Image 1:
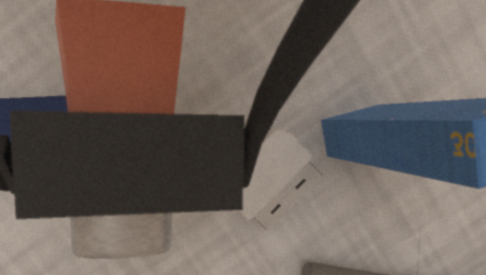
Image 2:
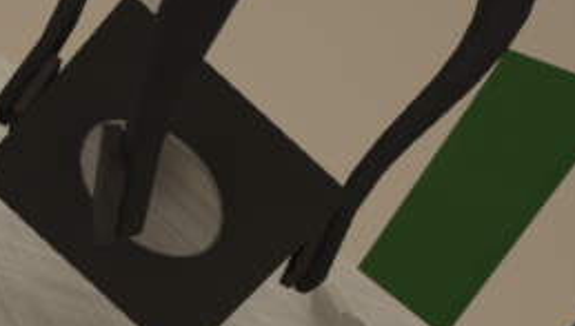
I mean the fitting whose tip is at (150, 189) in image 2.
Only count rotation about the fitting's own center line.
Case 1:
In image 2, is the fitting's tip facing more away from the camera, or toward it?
Toward
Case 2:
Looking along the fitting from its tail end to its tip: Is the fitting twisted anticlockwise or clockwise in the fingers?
Anticlockwise
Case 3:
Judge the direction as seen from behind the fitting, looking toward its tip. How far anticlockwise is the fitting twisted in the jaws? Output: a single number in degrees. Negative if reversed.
13.2
